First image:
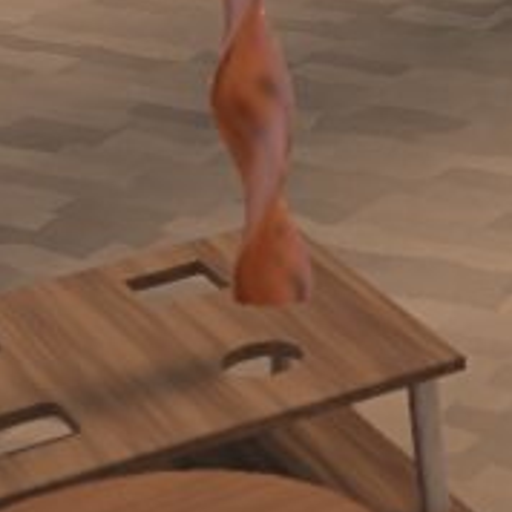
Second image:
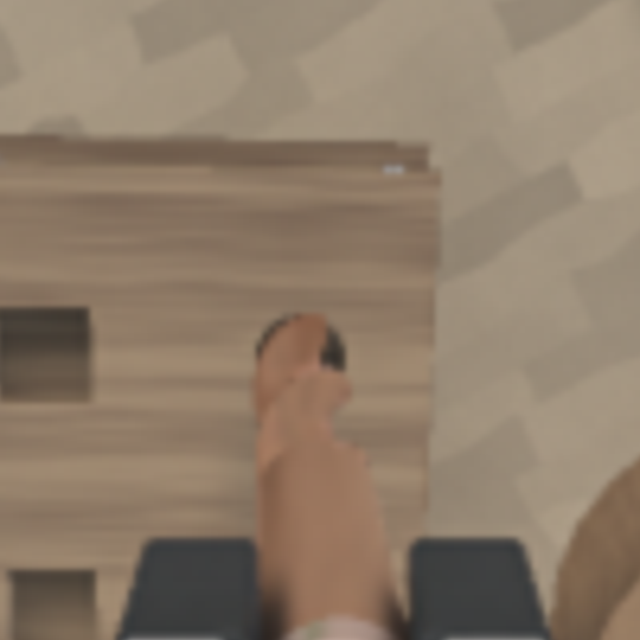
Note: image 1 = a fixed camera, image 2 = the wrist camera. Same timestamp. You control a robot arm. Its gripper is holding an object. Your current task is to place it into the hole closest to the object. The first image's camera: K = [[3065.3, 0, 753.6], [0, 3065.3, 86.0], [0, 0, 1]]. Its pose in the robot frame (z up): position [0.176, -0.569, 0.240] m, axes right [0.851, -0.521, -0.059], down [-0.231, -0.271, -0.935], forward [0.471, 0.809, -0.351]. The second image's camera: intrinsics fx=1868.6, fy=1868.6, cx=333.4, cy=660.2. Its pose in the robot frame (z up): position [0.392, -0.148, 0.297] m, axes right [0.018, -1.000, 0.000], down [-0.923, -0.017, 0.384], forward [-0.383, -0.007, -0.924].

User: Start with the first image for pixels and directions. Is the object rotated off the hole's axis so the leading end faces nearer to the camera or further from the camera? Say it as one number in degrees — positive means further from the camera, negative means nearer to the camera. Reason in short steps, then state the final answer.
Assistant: Leading end at (273, 297)
30 mm back along its center line: (254, 124)
If it were straight, that would be at (251, 122)
The difference has a component of 2.9 px nearer to the camera
At about 2.24 px/mm, that's 2.9 / 2.24 = 1.3 mm
Its tail end leans asin(1.3 / 30) = 2° that way, so its leading end points further from the camera
Answer: 2
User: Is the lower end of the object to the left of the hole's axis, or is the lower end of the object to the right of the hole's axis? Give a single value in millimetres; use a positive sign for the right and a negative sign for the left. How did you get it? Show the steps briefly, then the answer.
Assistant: Leading end at (273, 297), hole at (262, 358)
Gap along the axis ≈ 9.7 mm
Pushed straight in, it lands at (280, 352)
Its miss has a component of 19.3 px to the right
Scale that way ≈ 6.34 px/mm
Offset = 19.3 / 6.34 = 3.0 mm
Answer: 3.0
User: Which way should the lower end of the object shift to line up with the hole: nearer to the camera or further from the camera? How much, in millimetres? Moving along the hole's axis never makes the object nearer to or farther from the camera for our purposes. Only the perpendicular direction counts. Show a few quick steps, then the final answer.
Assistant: The first image: leading end at (273, 297), hole at (262, 358)
The second image: leading end at (298, 352), hole at (301, 360)
Let g be the gap along the axis, d the offset away from the first image's camera, and s the offset to the right in the first image
s ≈ 3.0 mm
In the first image it looks 9.4 mm out along the axis: 0.91 g + 0.42 d = 9.4
In the second image it looks -0.5 mm across the axis (right is positive): -0.96 d + 0.29 s = -0.5
Solving: g = 9.7 mm, d = 1.4 mm
Answer: Nearer, 1.4 mm
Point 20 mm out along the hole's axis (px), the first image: (247, 244)
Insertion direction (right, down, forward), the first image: [0.06, 0.93, 0.35]
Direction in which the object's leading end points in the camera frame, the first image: [0.04, 0.92, 0.39]
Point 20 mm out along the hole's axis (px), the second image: (298, 395)
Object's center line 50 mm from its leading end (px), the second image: (310, 456)
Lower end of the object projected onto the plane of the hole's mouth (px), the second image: (299, 337)
